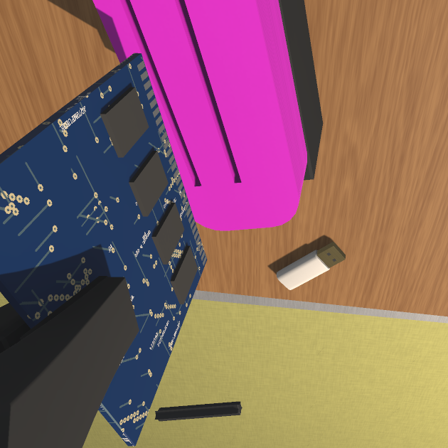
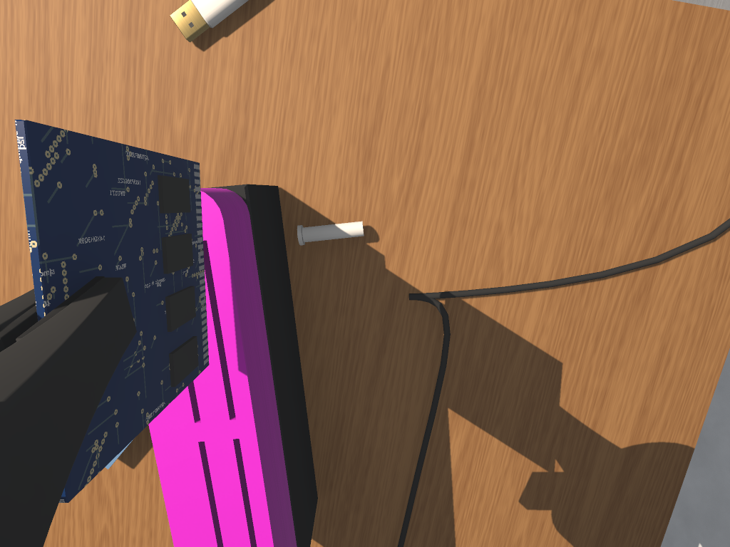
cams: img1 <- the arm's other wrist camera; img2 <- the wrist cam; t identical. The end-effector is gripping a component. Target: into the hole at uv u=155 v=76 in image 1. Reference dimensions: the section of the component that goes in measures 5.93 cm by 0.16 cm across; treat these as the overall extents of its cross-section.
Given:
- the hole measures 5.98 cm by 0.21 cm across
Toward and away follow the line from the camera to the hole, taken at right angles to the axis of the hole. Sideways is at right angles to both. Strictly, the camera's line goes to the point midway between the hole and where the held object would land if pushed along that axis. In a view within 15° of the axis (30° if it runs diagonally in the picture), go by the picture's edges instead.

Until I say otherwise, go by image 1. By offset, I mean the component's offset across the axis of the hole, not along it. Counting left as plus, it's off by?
-18.0 mm

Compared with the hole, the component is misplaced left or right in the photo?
Right

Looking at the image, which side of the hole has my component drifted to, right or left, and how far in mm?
Right, 18.0 mm

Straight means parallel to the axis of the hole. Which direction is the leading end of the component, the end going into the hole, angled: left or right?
left

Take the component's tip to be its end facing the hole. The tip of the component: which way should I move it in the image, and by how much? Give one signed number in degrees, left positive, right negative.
-2°

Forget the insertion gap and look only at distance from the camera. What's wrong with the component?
Too far from the camera.

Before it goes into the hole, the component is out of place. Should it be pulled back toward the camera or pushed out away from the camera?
Pulled back

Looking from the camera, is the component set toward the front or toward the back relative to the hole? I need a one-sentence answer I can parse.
It is set toward the back.

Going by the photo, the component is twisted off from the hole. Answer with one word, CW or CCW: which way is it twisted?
CW

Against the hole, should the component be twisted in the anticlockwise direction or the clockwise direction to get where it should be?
anticlockwise

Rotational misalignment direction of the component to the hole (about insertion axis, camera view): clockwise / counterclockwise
clockwise
